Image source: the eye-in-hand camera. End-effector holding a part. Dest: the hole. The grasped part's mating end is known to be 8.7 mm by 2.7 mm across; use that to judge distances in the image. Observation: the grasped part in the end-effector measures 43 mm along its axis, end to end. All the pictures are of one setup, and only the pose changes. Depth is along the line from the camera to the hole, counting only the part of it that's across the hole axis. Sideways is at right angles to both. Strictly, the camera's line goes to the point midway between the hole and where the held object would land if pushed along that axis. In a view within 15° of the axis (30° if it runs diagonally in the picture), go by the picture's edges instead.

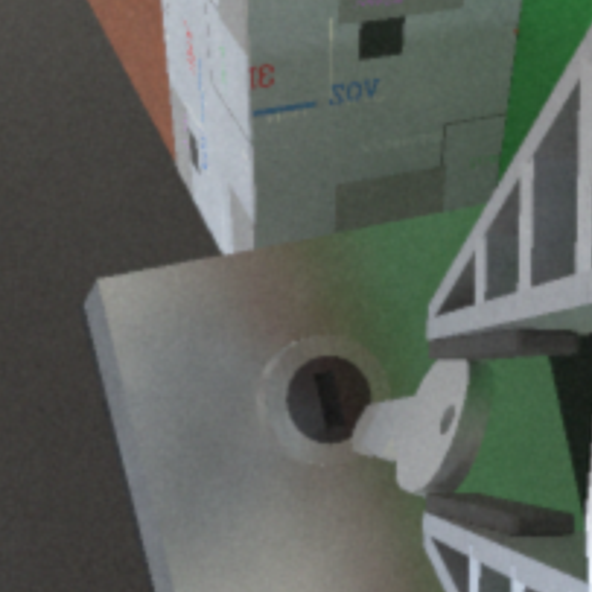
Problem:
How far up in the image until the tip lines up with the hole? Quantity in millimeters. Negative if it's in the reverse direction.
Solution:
6

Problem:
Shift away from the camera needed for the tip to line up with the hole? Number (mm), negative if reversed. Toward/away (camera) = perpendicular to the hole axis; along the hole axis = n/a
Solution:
-2

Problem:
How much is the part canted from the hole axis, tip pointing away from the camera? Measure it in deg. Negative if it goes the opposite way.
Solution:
-1

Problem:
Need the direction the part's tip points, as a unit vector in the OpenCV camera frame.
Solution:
[-0.32, 0.04, 0.95]

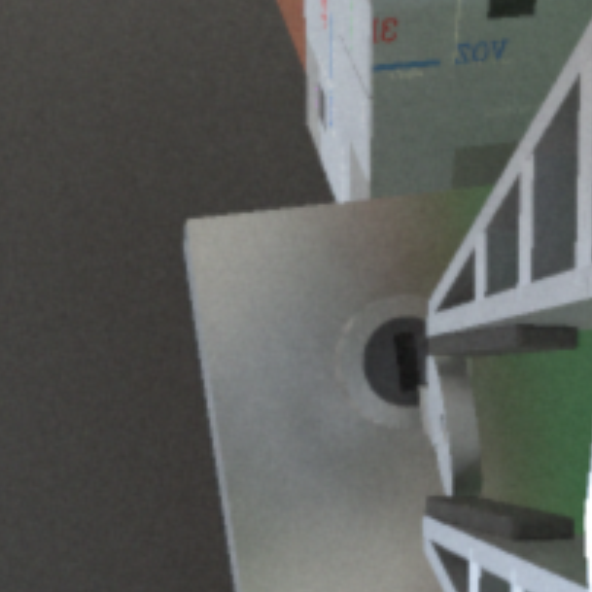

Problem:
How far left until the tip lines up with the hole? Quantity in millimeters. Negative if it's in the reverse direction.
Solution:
3

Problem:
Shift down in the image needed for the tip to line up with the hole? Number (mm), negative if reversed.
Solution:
-8

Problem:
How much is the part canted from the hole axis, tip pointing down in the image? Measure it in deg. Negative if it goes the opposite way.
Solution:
-1

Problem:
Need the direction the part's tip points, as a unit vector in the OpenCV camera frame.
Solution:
[-0.04, -0.06, 1.00]

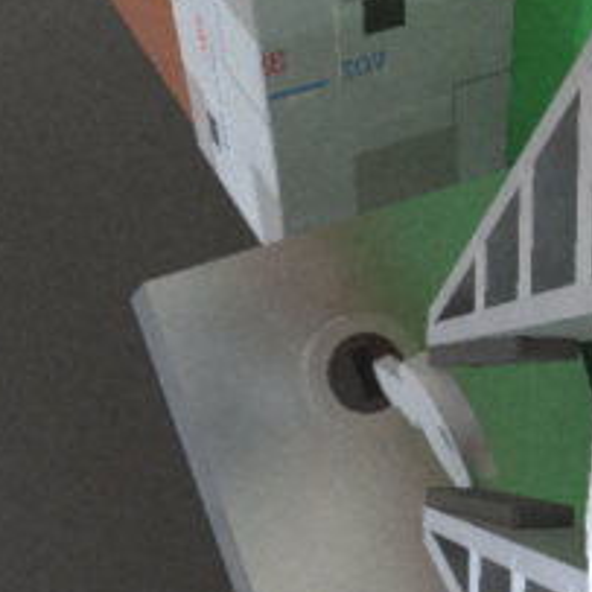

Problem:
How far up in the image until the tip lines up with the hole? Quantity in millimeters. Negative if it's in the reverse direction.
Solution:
1

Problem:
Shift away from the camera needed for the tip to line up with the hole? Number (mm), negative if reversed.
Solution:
3

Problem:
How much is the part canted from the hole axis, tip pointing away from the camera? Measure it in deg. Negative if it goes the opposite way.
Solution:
4

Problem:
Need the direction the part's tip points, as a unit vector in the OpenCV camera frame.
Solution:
[-0.21, -0.20, 0.96]

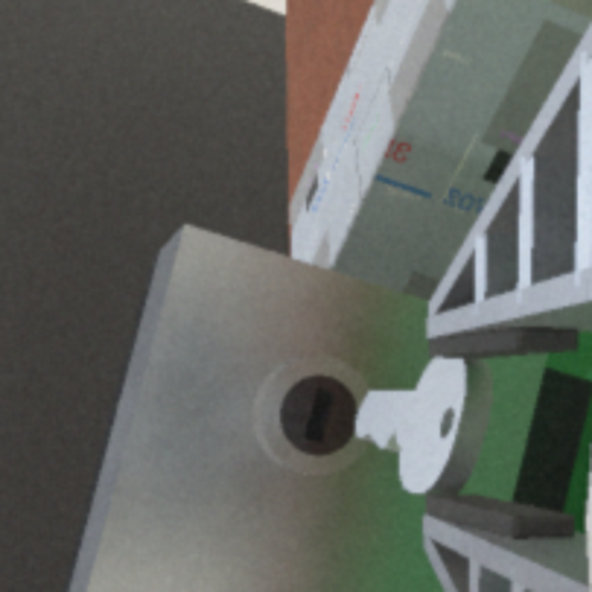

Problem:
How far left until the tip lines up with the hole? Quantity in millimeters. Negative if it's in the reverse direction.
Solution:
0

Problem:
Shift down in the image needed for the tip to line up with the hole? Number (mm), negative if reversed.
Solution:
0

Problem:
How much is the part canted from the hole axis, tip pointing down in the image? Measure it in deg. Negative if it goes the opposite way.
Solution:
0

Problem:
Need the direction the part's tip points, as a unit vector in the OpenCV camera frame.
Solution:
[-0.31, -0.03, 0.95]

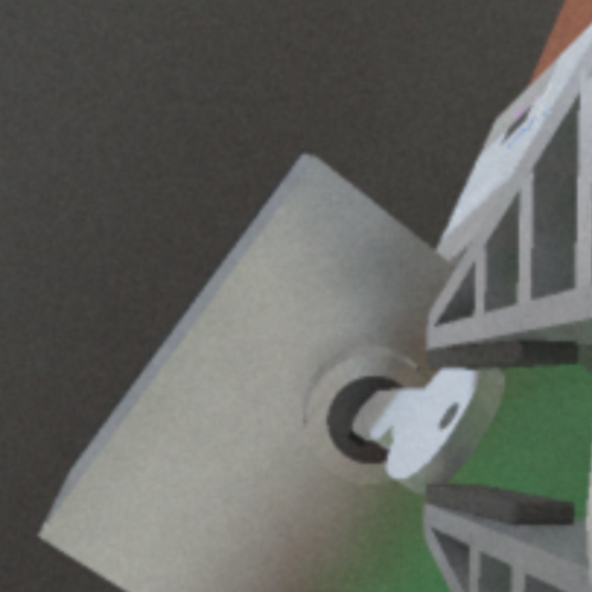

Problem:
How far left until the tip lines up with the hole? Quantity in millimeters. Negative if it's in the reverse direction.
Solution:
-1

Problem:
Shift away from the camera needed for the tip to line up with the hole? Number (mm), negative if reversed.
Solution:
2

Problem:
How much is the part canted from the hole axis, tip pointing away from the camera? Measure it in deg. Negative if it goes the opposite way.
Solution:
8

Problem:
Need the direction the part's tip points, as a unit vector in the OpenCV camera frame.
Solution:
[-0.31, -0.03, 0.95]

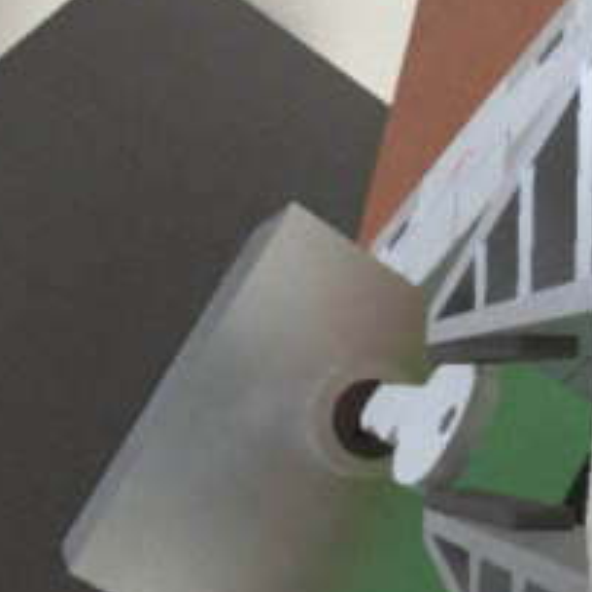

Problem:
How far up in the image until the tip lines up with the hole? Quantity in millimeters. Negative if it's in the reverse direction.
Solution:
-1

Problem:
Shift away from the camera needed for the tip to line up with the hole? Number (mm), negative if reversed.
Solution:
7

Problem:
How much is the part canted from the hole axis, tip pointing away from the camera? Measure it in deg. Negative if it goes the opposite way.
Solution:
2

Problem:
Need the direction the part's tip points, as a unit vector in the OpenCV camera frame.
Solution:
[-0.28, -0.06, 0.96]
